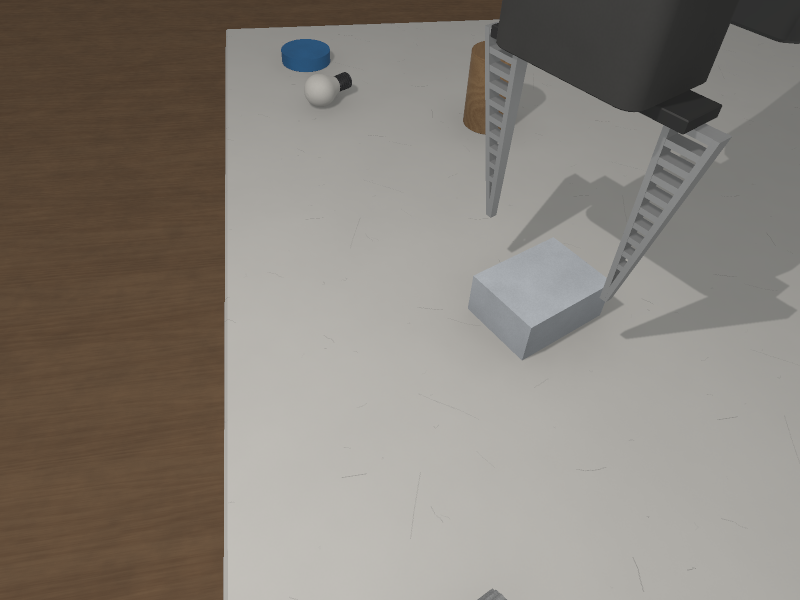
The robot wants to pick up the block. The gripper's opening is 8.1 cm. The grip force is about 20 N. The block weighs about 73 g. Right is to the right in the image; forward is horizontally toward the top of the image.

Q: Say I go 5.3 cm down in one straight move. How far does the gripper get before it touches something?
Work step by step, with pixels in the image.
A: Path of the gripper's tip: (544, 253) to (526, 318)
Height above the table: 4.3 cm to -1.0 cm
After 4.3 cm, a finger hits the table at (579, 350).
Answer: About 4.3 cm
